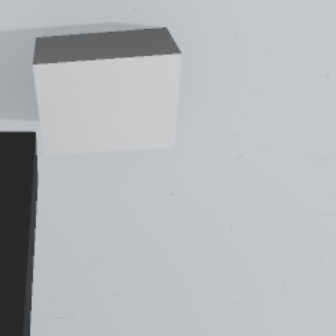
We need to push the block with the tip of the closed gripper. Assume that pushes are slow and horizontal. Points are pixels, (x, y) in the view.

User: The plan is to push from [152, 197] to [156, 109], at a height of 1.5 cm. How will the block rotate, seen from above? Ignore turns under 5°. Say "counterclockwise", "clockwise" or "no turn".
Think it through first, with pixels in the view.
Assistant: In the view, it goes mostly up.
The center of mass is at [104, 92]. Projected to the push's height, it's at [105, 97].
The push's line passes right of the center of mass.
Pushing up, right of the center of mass, turns it counterclockwise.
Answer: counterclockwise
